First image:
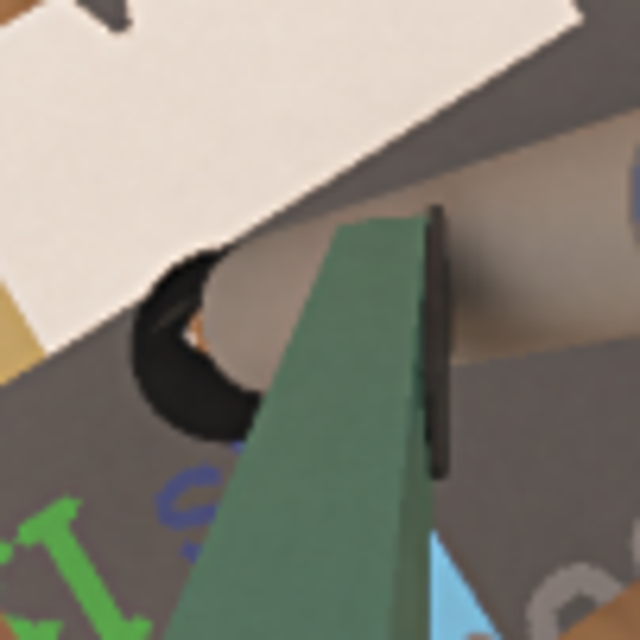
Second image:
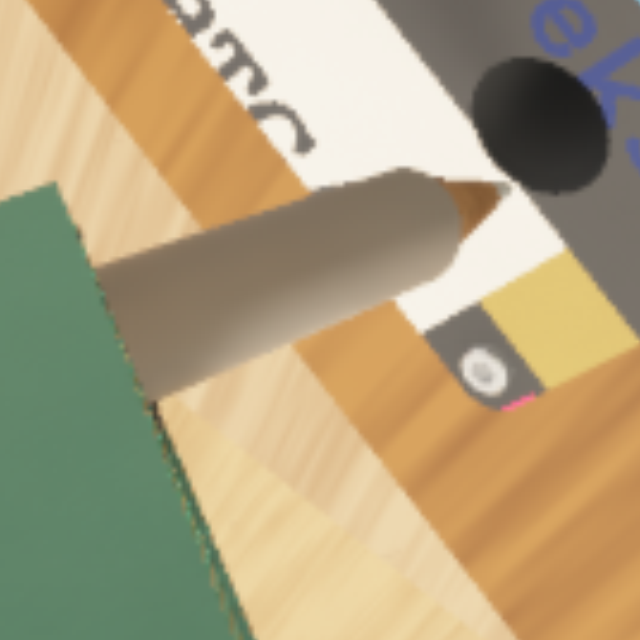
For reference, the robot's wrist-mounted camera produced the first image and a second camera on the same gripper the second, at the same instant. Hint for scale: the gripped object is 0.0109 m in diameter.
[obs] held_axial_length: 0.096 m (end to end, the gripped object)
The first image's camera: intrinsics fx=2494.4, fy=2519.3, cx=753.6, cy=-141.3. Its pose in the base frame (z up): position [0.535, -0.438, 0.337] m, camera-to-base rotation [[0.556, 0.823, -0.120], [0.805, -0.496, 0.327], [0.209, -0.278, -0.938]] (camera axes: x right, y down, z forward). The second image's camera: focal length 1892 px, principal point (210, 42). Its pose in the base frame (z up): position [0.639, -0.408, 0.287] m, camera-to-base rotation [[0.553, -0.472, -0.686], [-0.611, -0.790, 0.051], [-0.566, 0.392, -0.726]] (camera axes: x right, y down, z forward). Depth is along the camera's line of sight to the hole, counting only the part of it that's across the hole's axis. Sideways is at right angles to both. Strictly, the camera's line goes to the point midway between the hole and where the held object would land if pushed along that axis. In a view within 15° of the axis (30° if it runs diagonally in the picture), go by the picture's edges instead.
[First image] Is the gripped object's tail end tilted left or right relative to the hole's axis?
right
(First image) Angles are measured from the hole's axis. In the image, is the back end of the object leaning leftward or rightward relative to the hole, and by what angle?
Rightward, 17°
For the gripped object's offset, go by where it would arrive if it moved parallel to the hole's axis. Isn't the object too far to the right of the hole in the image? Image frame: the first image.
No
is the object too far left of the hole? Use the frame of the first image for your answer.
yes
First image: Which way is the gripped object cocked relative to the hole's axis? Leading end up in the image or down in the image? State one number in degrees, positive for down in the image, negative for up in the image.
-1
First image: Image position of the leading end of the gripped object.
(193, 334)
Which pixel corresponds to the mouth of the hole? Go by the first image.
(230, 342)
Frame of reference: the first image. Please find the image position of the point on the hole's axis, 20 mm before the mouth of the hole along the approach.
(233, 315)
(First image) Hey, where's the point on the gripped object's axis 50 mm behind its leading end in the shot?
(437, 273)
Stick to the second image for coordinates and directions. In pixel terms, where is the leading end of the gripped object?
(508, 188)
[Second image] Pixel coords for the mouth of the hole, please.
(539, 126)
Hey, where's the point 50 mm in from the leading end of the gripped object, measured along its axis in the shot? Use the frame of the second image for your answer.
(220, 297)
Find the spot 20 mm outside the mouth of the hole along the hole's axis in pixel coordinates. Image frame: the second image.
(446, 215)
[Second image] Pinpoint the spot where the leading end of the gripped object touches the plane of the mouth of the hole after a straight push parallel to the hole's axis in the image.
(545, 151)
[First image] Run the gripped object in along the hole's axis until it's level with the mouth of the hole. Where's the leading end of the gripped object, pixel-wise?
(193, 345)
